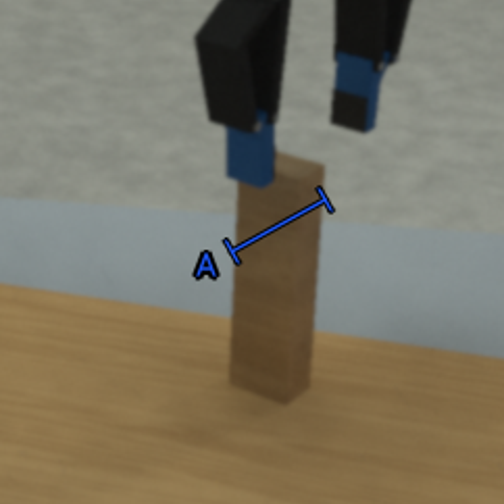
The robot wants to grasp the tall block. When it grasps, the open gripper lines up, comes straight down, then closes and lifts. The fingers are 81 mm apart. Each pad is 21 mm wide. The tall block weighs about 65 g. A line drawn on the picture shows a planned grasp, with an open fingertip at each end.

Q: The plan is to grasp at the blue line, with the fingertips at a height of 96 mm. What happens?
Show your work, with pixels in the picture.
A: Open fingertips: (232, 251) and (325, 199)
Way in: clear.
The fingers overlap it by 33 mm from their tips.
Width at the pads: 24 mm
Once gripped, the pads press on it head-on.
Weight: about 65 g
Center of mass: (275, 278), 2 mm horizontally from the middle of where it's gripped
The pads can hold that.
Answer: It's held firmly, and lifts cleanly.
